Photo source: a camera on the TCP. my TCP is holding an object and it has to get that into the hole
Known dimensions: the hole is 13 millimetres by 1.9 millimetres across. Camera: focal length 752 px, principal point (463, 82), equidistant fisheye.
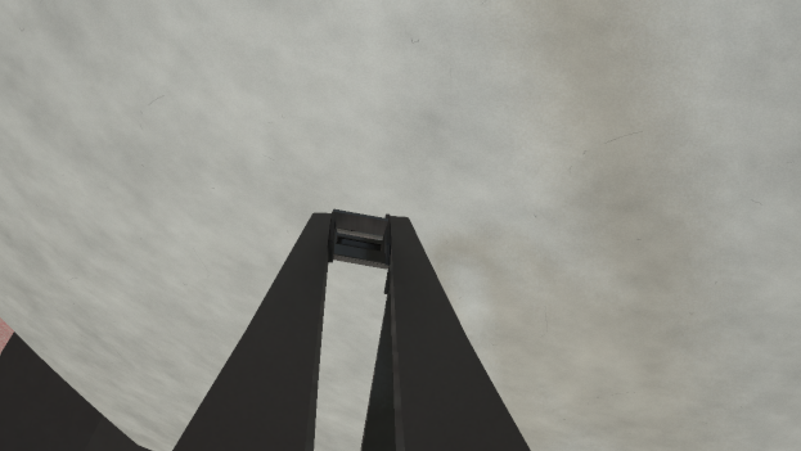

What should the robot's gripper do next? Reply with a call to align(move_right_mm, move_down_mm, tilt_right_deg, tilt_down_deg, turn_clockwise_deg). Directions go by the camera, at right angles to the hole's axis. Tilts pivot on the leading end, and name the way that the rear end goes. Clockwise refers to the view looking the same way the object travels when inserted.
align(-0.2, 0.4, 0, 0, 0)

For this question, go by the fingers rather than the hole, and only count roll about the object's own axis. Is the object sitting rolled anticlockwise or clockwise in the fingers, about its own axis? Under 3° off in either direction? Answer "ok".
Clockwise
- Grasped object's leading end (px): (360, 234)
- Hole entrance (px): (359, 243)
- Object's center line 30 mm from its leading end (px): (360, 220)
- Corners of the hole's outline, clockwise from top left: (337, 236), (381, 244), (380, 250), (336, 242)

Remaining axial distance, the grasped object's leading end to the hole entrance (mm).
Can't tell exactly when looking along the axis: probably 1 to 25 mm. A side view would settle it.
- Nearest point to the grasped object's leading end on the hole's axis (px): (359, 236)
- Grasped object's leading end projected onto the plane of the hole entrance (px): (359, 242)
